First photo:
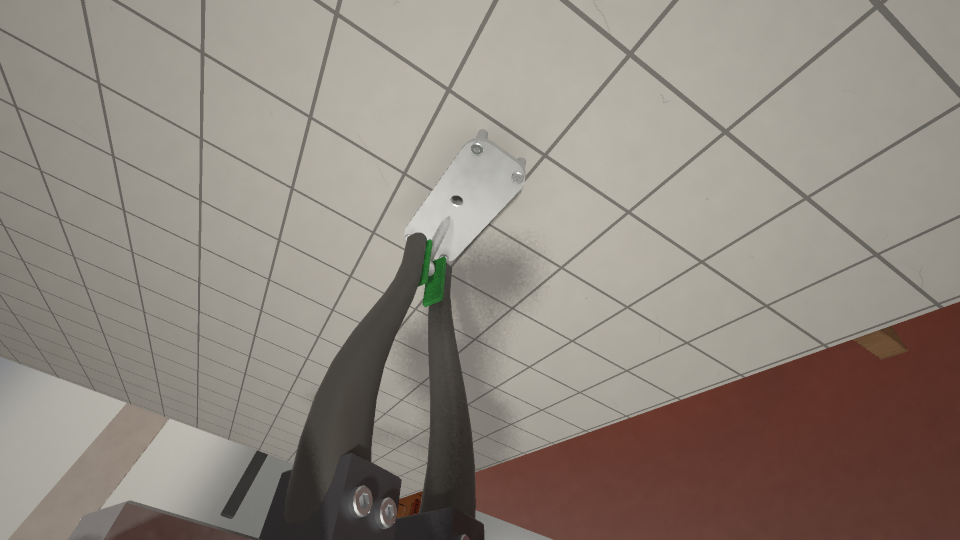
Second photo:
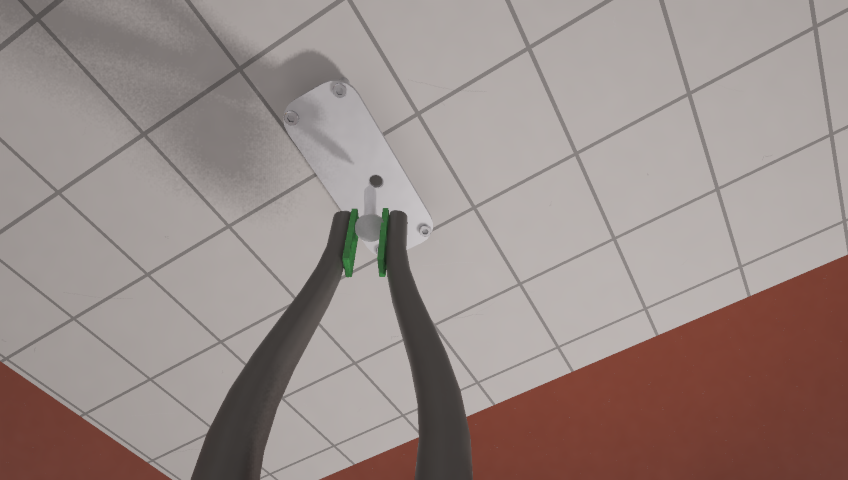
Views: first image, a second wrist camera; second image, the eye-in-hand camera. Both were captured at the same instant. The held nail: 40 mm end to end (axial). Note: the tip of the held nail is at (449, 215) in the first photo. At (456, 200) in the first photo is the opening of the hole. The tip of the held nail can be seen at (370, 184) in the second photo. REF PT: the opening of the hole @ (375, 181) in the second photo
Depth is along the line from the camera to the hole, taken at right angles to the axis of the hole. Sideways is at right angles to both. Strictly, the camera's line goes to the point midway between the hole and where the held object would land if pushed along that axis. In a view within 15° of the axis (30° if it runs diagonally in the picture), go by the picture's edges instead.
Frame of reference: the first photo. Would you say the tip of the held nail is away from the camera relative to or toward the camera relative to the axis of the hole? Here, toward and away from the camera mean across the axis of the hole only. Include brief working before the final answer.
The first photo: tip at (449, 215), hole at (456, 200)
The second photo: tip at (370, 184), hole at (375, 181)
Let g be the gap along the axis, d the offset away from the first photo's camera, and s the offset to the right in the first photo
s ≈ -0.5 mm
In the first photo it looks 8.5 mm out along the axis: 0.62 g + 0.78 d = 8.5
In the second photo it looks 1.7 mm out along the axis: 0.4 g - 0.57 d + 0.72 s = 1.7
Solving: g = 9.7 mm, d = 3.2 mm
=> Away
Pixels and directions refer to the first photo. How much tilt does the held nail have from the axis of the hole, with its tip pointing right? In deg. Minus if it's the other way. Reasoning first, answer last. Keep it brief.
Tip at (449, 215)
20 mm back along its center line: (437, 239)
If it were straight, that would be at (439, 241)
The difference has a component of 2.7 px left
At about 2.1 px/mm, that's 2.7 / 2.1 = 1.3 mm
Its tail end leans asin(1.3 / 20) = 4° that way, so its tip points right
=> 4
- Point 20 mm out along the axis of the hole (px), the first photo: (447, 224)
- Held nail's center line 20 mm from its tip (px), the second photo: (370, 204)
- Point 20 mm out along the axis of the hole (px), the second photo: (373, 200)
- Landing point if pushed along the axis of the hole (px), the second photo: (371, 176)
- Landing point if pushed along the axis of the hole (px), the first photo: (454, 204)
